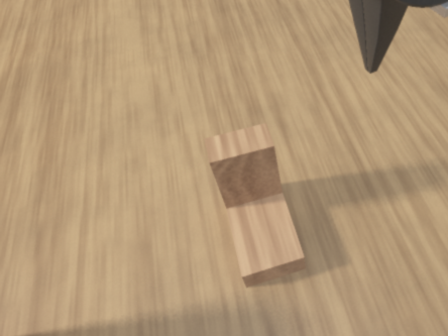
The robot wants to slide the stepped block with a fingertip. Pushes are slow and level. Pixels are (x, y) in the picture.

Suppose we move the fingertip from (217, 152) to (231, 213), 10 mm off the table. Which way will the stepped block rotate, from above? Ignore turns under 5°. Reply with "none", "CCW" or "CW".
CCW
